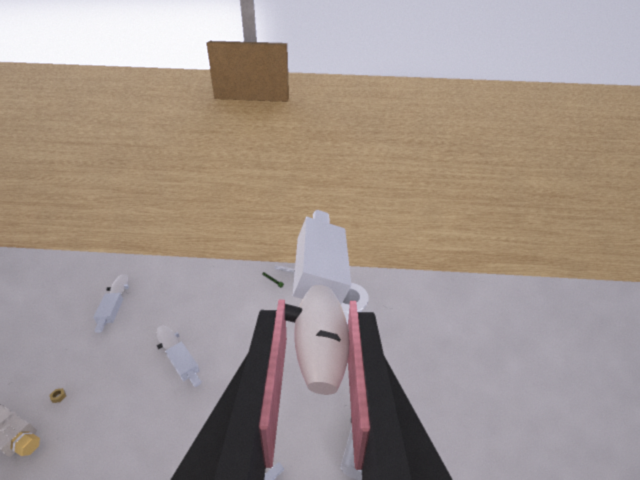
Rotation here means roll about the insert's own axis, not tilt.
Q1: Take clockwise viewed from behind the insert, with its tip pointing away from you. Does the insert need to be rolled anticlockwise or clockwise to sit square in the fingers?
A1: Anticlockwise
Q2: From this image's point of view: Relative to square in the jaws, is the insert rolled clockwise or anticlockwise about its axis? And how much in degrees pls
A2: Clockwise, 18.8°
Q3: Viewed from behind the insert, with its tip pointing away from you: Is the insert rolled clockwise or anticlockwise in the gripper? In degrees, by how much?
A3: Clockwise, 18.8°
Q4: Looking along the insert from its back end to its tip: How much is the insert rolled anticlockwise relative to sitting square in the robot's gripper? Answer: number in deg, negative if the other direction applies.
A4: -18.8
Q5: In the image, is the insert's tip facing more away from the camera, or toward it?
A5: Away
